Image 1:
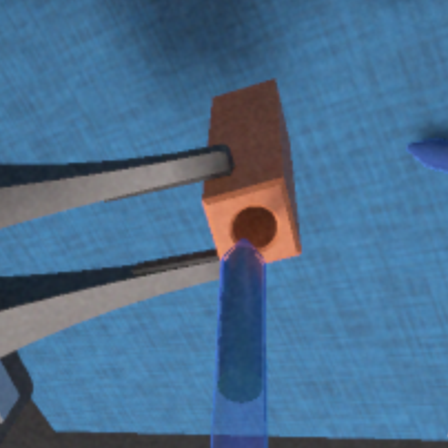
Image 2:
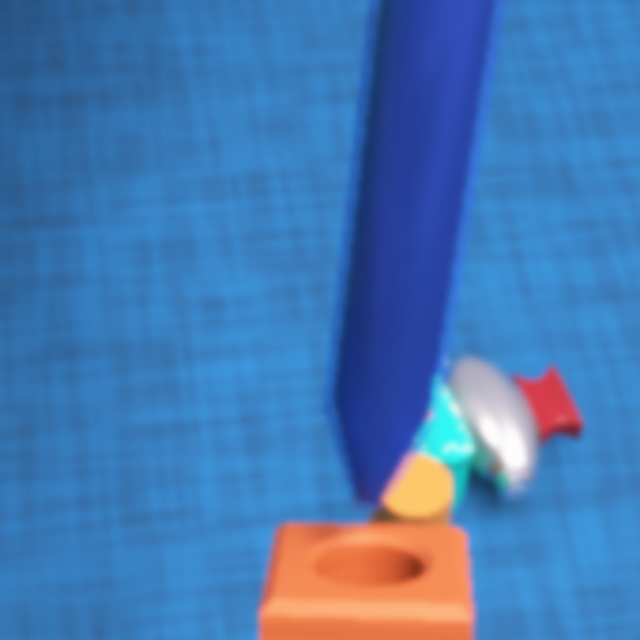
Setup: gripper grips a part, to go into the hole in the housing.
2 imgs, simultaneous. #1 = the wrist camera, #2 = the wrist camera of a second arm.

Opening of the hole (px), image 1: (255, 229)
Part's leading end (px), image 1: (243, 243)
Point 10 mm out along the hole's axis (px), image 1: (255, 245)
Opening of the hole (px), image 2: (369, 558)
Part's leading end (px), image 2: (367, 505)
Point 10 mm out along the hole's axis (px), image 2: (371, 475)
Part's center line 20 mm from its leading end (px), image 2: (392, 324)
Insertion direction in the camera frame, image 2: [-0.01, 0.87, 0.50]
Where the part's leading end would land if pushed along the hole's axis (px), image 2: (366, 571)
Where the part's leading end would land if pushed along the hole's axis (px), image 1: (243, 231)
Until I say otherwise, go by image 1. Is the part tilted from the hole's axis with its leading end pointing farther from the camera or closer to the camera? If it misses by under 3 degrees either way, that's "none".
Closer
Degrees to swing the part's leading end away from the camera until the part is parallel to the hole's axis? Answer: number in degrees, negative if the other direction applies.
+6.4
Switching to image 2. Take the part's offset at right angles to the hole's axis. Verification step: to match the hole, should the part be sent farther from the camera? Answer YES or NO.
YES
